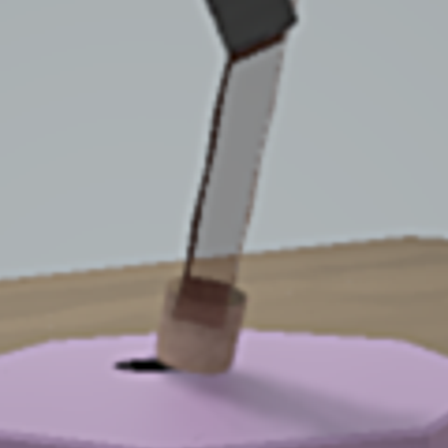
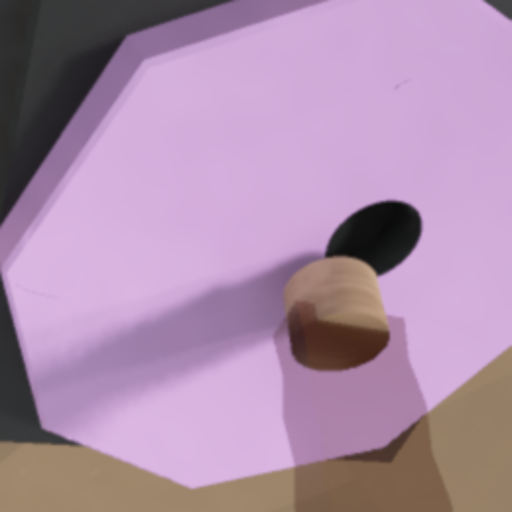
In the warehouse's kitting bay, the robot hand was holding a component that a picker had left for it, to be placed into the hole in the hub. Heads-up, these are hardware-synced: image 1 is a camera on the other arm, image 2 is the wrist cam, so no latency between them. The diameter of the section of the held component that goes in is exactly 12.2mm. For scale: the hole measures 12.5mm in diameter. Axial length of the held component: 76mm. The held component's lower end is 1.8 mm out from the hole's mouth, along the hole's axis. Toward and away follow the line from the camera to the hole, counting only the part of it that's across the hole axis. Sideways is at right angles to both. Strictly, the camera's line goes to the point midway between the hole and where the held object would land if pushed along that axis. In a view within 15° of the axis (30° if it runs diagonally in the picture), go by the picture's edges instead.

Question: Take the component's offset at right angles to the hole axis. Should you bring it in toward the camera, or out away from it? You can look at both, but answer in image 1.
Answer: Out away from it

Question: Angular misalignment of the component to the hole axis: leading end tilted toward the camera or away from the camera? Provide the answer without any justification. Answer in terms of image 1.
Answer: Away

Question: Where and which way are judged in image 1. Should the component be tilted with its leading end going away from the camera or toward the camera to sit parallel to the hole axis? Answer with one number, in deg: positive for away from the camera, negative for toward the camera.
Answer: -11

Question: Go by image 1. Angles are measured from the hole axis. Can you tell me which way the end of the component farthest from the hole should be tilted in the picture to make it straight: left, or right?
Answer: Left
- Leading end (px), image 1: (193, 358)
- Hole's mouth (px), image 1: (154, 364)
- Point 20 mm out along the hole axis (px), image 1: (150, 236)
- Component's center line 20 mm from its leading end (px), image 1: (219, 233)
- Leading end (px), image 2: (328, 287)
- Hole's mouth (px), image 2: (373, 242)
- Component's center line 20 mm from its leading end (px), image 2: (348, 392)
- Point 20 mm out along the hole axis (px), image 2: (443, 322)
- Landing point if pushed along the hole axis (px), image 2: (324, 280)
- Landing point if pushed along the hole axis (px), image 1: (193, 370)

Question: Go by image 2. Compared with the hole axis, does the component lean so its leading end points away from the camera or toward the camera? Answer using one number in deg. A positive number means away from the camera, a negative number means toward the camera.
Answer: -1

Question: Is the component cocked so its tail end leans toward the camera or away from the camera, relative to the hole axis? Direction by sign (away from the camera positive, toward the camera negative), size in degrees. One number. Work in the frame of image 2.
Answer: 1
